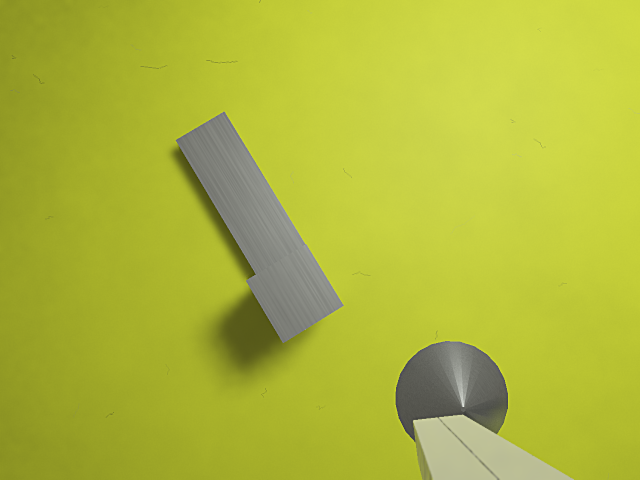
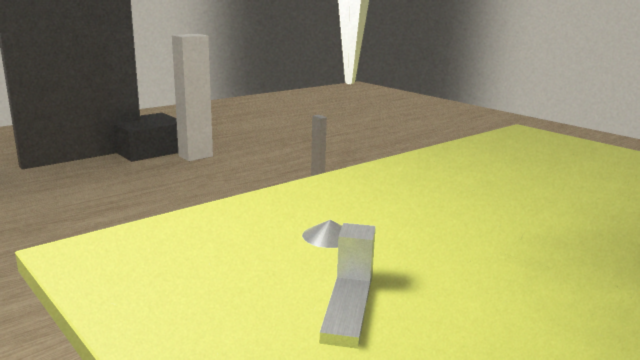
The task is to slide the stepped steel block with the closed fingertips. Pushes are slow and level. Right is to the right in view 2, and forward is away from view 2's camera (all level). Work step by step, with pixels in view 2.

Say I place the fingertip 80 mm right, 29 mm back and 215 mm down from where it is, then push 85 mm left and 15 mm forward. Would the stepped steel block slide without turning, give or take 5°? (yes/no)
Center of mass: (352, 274)
Path: (411, 275) to (338, 266)
Looking along the push, its line passes 41 mm right of the center of mass.
Pushing on the right turns it counterclockwise.
Answer: no
